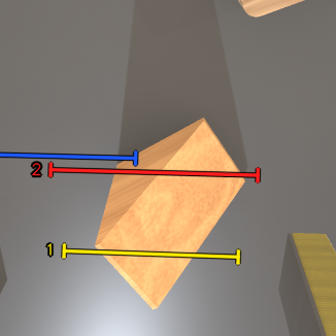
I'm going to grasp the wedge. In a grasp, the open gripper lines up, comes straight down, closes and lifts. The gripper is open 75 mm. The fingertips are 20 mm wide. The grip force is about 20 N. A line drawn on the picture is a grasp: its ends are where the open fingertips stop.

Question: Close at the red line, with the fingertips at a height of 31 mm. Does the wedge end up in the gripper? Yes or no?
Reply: No
